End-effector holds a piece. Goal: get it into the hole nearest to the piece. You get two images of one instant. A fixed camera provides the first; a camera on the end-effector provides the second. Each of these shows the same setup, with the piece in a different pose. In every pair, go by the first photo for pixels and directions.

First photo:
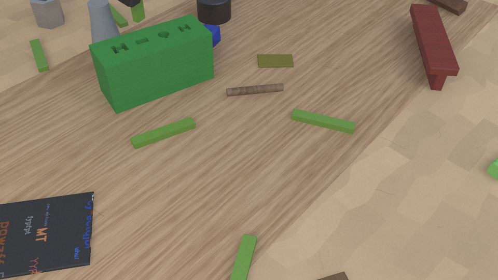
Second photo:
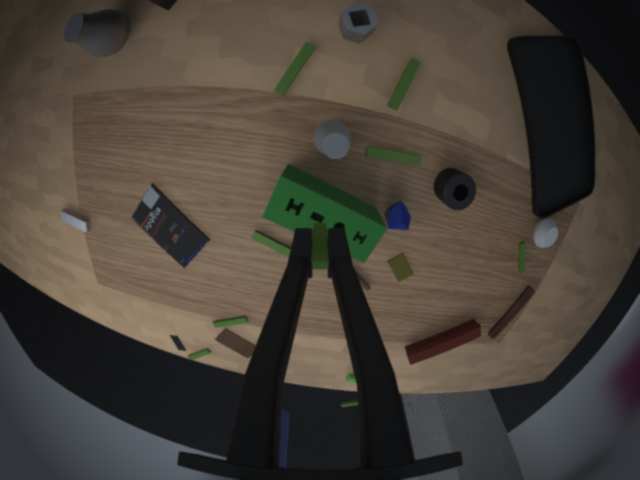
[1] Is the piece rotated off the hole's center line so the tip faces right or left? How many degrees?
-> 0 degrees
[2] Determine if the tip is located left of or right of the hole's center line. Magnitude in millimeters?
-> 0.8 mm right
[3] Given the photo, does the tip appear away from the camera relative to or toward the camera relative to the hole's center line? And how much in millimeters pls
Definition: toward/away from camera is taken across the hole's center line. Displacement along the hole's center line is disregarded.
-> 2.0 mm away
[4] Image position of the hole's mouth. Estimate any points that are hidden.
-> [142, 41]
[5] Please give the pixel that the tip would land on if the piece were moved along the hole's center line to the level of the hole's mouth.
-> [142, 39]

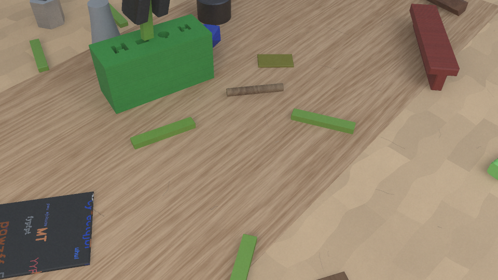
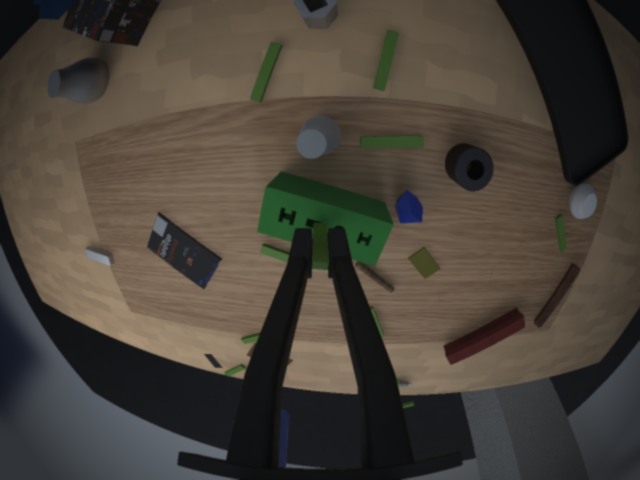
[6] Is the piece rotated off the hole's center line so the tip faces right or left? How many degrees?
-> 4 degrees left
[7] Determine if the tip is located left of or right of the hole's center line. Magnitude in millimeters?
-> 4.5 mm right
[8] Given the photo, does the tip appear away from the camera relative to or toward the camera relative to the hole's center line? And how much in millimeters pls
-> 1.7 mm away
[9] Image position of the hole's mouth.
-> [142, 41]
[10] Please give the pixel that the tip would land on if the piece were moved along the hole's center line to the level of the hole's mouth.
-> [147, 39]

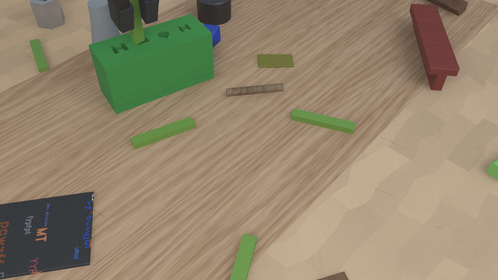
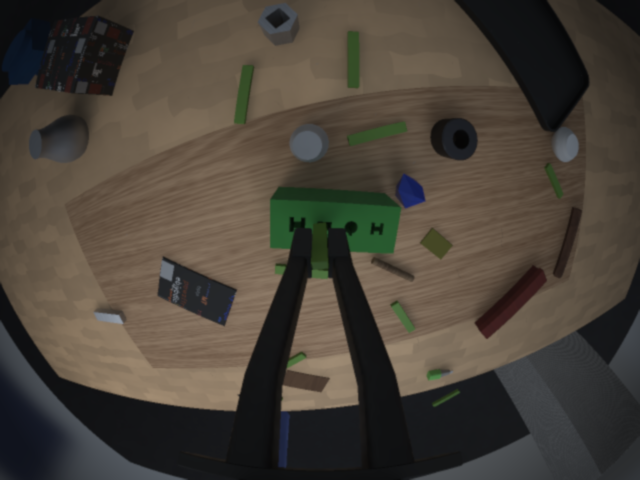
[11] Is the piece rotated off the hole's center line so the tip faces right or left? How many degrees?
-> 1 degree left
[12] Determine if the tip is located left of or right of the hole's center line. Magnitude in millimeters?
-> 2.8 mm left
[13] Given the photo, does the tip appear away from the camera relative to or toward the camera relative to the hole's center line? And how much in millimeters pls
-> 0.9 mm toward
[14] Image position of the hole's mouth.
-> [142, 41]
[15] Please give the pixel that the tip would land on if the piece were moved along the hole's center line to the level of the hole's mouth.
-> [138, 42]
